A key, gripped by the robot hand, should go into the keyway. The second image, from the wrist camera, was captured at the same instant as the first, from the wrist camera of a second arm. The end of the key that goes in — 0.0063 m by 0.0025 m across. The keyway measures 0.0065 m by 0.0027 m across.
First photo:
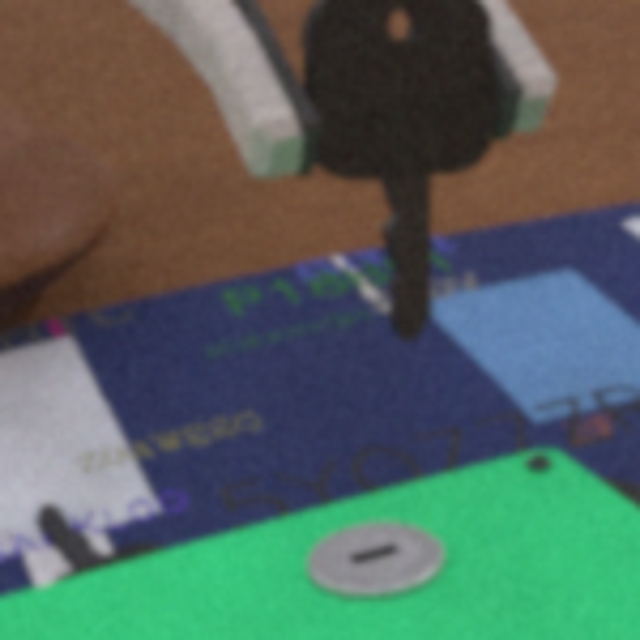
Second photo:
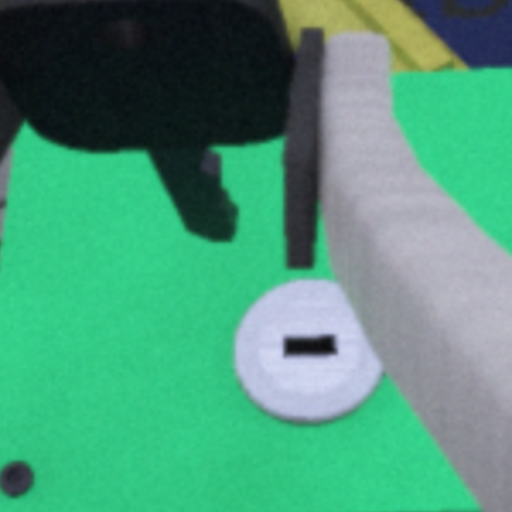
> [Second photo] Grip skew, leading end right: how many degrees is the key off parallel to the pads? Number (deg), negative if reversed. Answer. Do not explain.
+6
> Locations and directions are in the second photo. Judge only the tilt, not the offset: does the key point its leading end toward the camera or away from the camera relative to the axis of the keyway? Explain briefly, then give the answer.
If it were straight, the key would be seen about 30° from end-on
It's seen about 28° from end-on
Its tail end leans 30 - 28 = 2° toward the camera, so its leading end points away from the camera
Final answer: away
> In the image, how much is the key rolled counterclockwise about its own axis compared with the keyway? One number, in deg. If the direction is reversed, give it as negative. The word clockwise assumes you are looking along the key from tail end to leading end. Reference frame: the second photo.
-2
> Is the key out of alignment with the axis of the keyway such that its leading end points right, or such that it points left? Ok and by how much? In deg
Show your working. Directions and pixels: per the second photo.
Leading end at (223, 231)
30 mm back along its center line: (155, 82)
If it were straight, that would be at (183, 60)
The difference has a component of 31.3 px left
At about 11.85 px/mm, that's 31.3 / 11.85 = 2.6 mm
Its tail end leans asin(2.6 / 30) = 5° that way, so its leading end points right
Final answer: 5 degrees right
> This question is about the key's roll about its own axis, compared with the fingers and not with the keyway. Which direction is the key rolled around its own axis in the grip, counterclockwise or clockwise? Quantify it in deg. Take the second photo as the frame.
0 degrees
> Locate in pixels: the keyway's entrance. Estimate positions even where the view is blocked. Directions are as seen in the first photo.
(375, 554)
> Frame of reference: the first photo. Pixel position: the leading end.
(406, 338)
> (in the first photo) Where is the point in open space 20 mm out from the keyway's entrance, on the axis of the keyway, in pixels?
(363, 420)
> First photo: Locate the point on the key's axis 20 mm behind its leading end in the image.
(402, 185)
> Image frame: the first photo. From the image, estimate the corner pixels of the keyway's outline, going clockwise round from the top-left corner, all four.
(349, 556), (392, 543), (400, 552), (357, 564)
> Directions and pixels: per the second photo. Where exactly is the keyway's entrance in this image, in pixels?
(309, 346)
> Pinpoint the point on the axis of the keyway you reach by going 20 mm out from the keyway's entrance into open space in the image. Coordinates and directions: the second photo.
(298, 269)
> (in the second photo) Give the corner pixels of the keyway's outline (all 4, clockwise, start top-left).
(282, 336), (336, 334), (337, 355), (282, 357)
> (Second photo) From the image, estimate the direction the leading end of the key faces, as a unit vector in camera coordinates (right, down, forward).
[0.10, 0.50, 0.86]
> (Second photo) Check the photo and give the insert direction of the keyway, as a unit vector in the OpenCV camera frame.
[0.03, 0.56, 0.83]
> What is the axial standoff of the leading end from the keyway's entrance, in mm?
29.6
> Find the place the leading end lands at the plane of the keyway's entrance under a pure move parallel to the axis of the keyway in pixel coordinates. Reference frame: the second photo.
(251, 351)
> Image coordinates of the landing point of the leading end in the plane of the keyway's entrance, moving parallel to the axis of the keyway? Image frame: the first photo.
(420, 539)
